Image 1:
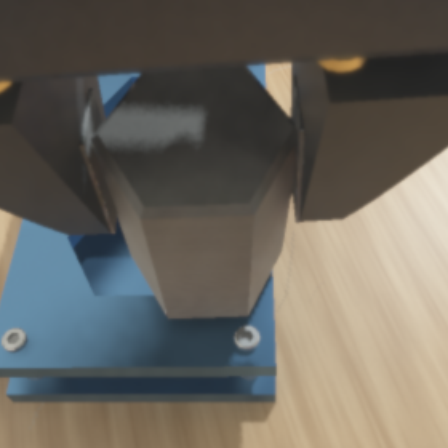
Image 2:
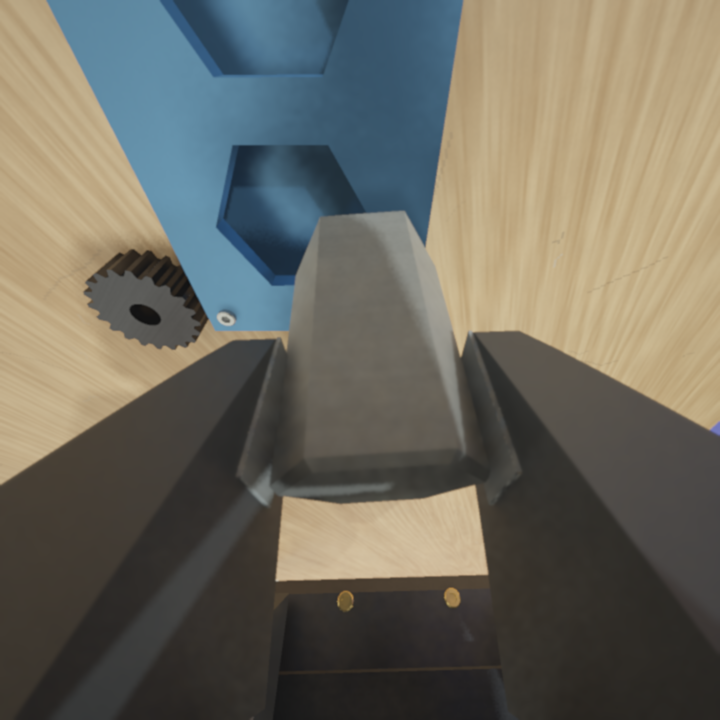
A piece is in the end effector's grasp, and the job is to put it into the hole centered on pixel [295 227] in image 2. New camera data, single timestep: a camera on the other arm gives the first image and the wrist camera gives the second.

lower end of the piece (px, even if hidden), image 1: [207, 256]
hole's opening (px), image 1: [142, 235]
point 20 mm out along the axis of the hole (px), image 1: [125, 179]
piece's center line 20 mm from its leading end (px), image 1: [203, 212]
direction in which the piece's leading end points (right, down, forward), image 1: [0.02, 0.51, 0.86]
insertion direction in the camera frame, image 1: [0.07, 0.64, 0.77]
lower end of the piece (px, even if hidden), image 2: [365, 267]
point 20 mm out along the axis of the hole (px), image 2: [275, 279]
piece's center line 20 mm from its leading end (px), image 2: [370, 338]
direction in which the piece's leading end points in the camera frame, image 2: [-0.05, -0.82, 0.57]
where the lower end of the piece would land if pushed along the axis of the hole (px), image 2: [365, 259]
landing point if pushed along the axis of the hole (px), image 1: [208, 264]
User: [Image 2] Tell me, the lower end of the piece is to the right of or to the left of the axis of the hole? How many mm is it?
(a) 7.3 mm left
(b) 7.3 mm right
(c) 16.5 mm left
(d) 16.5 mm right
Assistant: d
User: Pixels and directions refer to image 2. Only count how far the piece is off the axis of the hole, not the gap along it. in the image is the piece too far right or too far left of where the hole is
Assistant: too far right
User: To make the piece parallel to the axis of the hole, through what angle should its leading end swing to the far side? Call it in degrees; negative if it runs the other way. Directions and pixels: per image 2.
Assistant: +8
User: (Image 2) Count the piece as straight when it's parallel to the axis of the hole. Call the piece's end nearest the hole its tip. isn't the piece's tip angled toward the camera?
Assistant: yes
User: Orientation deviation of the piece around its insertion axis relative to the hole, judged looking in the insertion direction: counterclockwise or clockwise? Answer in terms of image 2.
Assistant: counterclockwise
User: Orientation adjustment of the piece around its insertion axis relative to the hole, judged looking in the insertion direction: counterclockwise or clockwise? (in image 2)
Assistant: clockwise
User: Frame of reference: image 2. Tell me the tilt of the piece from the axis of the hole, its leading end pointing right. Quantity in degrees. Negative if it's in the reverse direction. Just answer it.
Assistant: -5
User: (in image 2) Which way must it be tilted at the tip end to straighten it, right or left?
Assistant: right
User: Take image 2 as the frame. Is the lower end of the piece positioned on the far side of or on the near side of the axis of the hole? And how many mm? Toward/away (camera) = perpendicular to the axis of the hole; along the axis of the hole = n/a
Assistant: 3.8 mm to the far side
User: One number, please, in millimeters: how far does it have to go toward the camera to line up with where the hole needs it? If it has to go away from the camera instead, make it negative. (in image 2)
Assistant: +3.8 mm
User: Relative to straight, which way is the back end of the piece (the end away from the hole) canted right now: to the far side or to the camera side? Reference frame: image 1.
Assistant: Camera side
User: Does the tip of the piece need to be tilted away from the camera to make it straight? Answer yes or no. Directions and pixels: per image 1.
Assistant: no
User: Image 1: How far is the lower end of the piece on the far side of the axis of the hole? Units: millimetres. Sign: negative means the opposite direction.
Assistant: -11.3
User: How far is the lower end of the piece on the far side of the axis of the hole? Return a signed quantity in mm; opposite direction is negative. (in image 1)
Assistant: -11.3
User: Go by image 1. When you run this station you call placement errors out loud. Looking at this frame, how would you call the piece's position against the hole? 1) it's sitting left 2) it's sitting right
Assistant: 2
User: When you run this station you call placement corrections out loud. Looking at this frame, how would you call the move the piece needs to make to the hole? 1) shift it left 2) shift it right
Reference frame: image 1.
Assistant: 1
